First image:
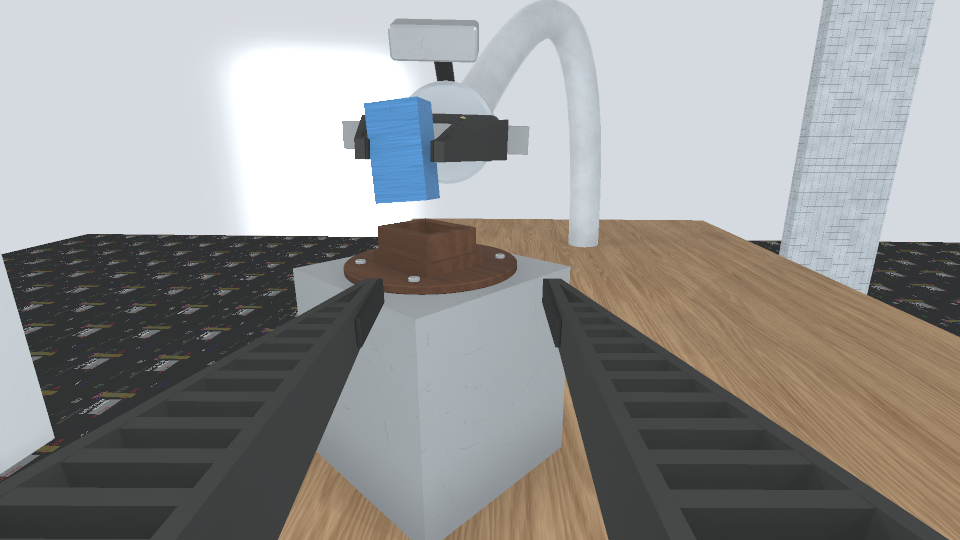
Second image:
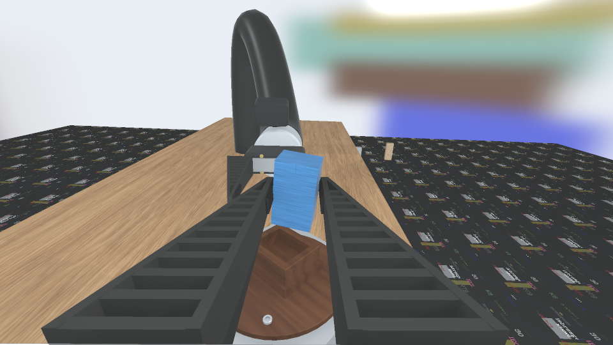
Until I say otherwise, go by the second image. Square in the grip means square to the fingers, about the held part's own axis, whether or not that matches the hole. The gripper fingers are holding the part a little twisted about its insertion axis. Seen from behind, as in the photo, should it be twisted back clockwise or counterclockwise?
Counterclockwise
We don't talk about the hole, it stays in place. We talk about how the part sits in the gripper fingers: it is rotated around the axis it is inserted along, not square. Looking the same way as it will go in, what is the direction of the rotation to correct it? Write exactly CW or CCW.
CCW
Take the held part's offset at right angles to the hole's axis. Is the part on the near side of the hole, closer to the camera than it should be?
No
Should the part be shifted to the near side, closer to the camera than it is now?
Yes
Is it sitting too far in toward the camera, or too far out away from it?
Too far out away from it
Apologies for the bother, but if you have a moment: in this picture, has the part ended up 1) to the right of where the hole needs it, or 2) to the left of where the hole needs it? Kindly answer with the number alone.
1
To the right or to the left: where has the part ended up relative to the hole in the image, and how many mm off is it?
To the right, 6.8 mm
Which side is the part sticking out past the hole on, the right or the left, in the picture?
right
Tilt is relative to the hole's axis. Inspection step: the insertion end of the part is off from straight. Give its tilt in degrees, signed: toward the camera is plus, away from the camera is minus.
-5°
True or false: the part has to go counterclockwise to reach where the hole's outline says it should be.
False.
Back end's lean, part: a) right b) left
a
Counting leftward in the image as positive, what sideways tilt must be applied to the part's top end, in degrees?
4°
